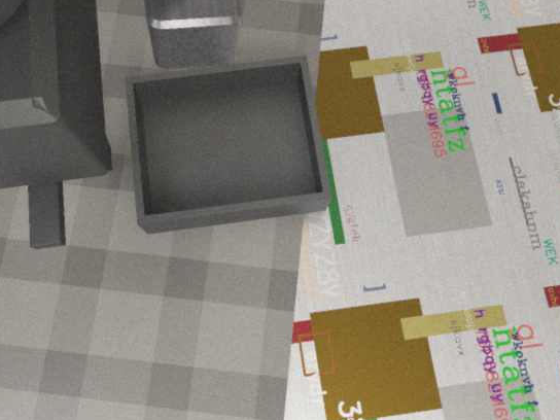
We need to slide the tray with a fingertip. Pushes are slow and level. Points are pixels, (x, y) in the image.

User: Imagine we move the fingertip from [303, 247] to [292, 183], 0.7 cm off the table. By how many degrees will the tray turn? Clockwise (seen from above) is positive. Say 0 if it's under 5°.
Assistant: -16
